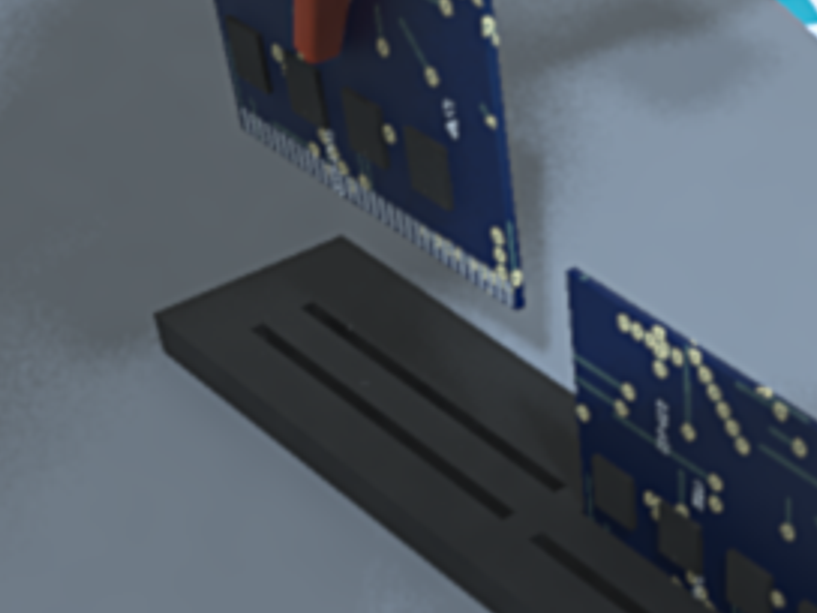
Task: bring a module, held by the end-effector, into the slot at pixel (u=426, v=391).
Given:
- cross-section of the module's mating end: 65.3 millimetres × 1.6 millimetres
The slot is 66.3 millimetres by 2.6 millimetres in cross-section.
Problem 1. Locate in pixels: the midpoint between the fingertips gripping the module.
(340, 42)
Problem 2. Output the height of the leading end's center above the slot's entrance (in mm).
33.8
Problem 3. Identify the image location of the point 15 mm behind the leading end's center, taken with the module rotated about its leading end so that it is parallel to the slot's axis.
(359, 109)
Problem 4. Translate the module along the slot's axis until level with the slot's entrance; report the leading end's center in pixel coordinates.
(408, 419)
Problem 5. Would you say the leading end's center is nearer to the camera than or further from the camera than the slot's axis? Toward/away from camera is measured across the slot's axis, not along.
nearer
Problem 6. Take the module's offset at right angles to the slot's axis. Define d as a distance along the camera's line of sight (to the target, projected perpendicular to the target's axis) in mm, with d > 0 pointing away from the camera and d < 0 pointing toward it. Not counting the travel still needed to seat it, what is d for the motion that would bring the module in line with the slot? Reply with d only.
6.7
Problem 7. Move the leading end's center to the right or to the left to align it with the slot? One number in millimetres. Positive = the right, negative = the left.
3.3
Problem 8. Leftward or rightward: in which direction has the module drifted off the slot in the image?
Leftward
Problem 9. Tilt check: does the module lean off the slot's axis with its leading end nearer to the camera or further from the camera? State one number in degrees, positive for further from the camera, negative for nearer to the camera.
0
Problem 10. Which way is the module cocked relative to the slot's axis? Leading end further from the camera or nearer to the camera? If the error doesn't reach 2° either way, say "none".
none
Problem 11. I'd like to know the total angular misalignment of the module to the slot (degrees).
1
